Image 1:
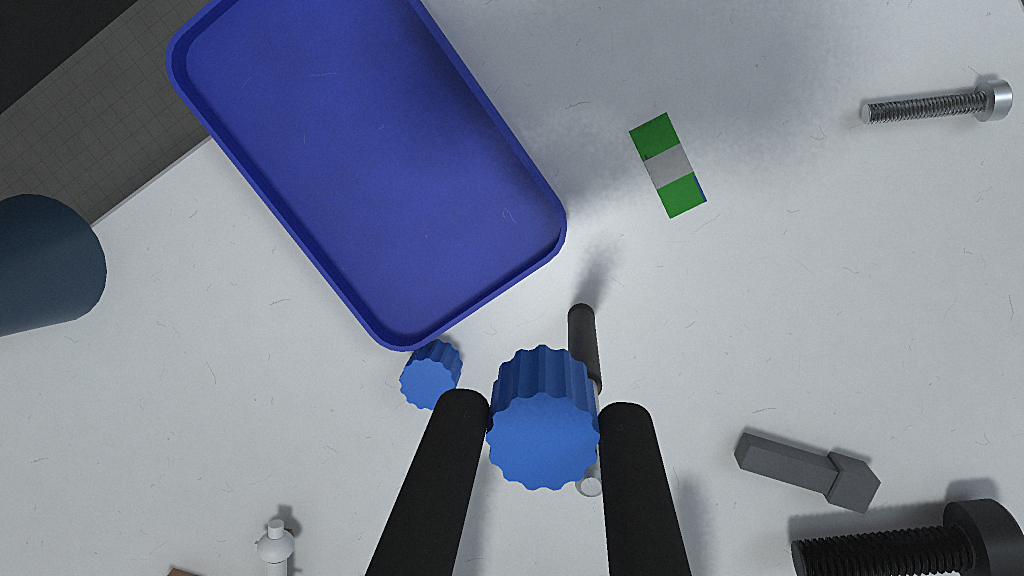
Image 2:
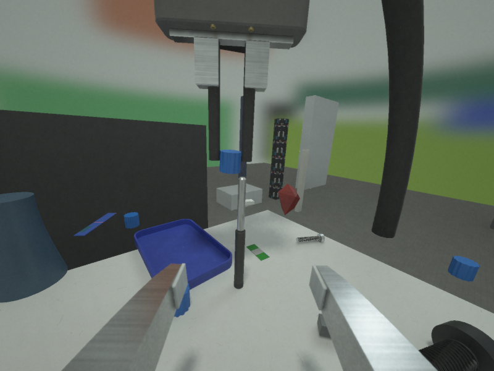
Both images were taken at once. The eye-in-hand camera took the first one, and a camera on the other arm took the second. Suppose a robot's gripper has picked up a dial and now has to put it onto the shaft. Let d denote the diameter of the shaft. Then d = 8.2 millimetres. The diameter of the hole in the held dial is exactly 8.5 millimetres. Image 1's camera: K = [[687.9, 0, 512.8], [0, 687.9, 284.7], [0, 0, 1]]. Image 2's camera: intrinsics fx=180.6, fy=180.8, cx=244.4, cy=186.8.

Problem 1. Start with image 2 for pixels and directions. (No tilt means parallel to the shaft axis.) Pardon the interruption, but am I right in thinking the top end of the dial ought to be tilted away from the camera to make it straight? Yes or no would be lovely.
Yes

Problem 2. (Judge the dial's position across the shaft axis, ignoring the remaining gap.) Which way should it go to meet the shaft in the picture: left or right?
Right

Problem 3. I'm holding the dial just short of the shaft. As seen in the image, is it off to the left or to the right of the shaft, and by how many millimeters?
To the left, 14 mm

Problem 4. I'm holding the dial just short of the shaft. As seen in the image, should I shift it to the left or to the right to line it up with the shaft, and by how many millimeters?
To the right, 14 mm

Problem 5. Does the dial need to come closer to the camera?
Yes.

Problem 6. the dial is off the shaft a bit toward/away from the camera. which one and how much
away, 26 mm

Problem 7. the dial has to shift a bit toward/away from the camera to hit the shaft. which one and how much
toward, 26 mm

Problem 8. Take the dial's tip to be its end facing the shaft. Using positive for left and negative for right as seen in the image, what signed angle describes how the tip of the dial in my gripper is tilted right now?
2°

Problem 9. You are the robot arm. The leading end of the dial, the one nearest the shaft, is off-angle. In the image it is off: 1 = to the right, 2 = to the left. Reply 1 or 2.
2

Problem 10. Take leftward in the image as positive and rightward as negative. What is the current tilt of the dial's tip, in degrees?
2°
